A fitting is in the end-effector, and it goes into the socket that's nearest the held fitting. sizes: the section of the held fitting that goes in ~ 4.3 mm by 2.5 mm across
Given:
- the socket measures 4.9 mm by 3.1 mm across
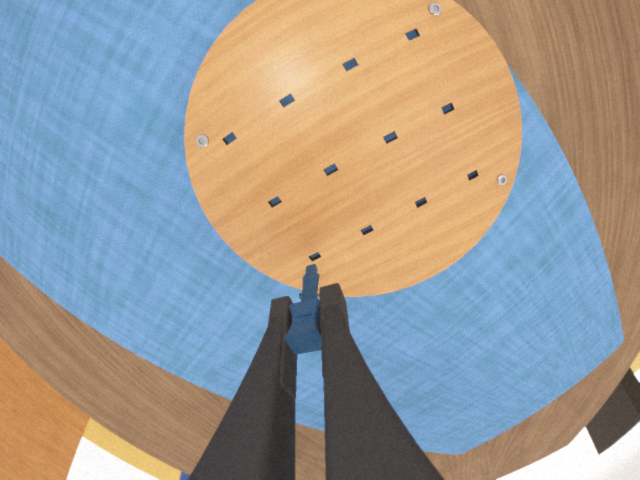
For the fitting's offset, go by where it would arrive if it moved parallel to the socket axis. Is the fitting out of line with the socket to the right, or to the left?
left
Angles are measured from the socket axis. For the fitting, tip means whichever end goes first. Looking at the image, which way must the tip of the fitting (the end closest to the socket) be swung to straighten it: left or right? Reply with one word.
left
